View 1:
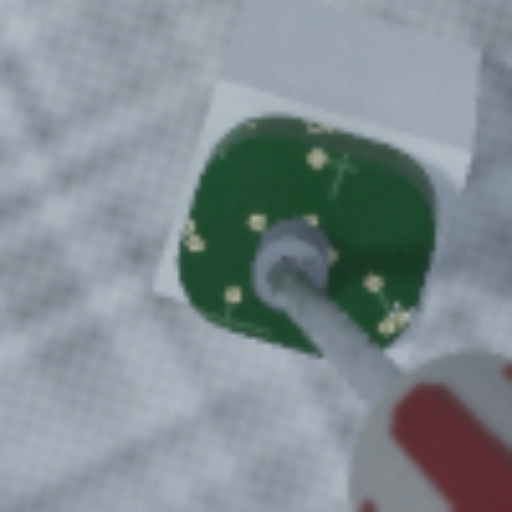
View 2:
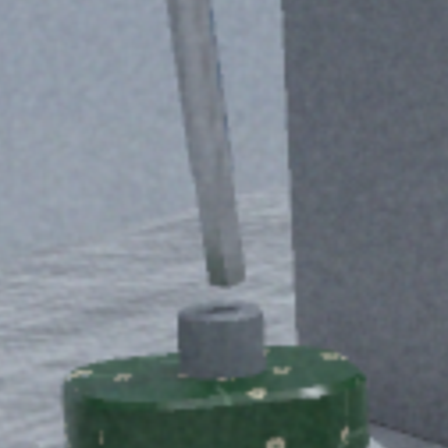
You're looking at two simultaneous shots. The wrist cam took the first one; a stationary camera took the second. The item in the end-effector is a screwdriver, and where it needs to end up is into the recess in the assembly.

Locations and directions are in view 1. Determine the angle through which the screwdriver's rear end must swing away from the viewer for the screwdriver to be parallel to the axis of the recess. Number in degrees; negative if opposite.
18

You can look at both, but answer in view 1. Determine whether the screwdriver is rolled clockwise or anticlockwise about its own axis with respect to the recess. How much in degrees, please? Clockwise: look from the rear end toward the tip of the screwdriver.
Can't tell exactly from this view: somewhere between 5° clockwise and 29° anticlockwise. A closer look or another angle would help.

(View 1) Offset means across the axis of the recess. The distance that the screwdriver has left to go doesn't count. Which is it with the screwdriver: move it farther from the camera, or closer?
Move it farther from the camera, 0.9 mm.

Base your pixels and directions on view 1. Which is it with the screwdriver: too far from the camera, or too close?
Too close to the camera, 0.9 mm.

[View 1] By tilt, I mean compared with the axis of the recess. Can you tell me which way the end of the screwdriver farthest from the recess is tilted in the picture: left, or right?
Right

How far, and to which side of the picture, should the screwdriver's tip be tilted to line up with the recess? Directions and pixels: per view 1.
9° to the right
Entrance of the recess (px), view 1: x=288, y=276
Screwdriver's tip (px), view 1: x=283, y=277
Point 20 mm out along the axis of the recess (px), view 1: x=265, y=373
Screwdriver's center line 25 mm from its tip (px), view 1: x=321, y=319
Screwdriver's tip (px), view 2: x=227, y=279
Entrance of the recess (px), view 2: x=219, y=308
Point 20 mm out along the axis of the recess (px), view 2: x=207, y=63
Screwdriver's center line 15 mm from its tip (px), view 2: x=204, y=114
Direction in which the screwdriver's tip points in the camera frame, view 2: [0.11, 0.82, 0.56]
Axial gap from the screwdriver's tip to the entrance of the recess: 2.5 mm
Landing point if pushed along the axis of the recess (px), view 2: x=228, y=309
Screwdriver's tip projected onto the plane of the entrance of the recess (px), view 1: x=285, y=266
